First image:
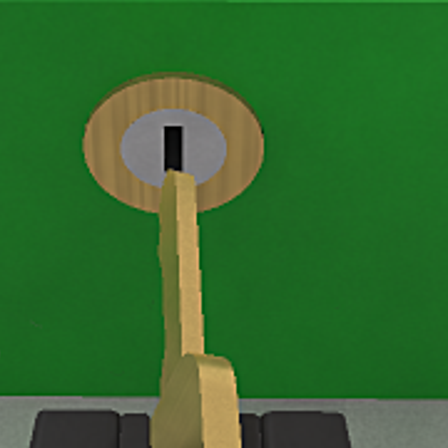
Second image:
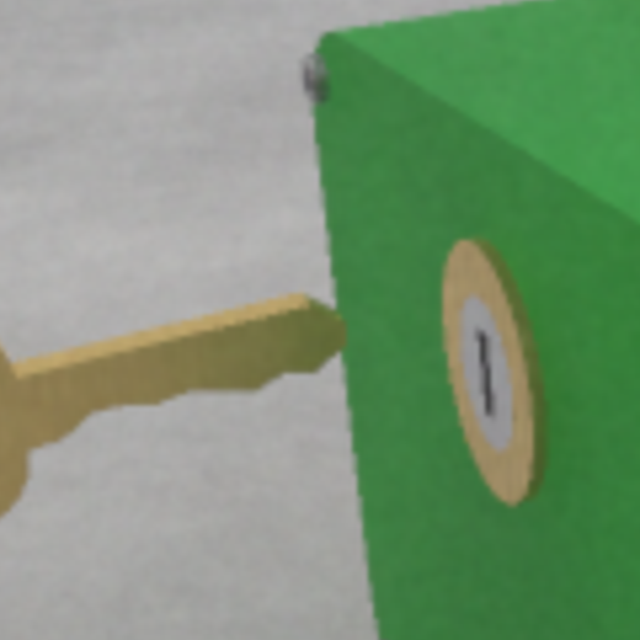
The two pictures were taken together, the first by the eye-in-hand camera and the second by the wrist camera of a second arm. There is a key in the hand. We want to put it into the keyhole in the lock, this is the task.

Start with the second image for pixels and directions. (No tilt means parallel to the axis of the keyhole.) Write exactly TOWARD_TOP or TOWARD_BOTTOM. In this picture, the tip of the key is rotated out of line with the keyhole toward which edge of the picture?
TOWARD_TOP

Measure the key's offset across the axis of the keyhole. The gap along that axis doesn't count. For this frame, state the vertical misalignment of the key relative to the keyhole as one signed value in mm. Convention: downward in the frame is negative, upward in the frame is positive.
+6.0 mm

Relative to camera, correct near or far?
Far

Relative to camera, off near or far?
Near

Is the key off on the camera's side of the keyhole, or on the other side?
the camera's side
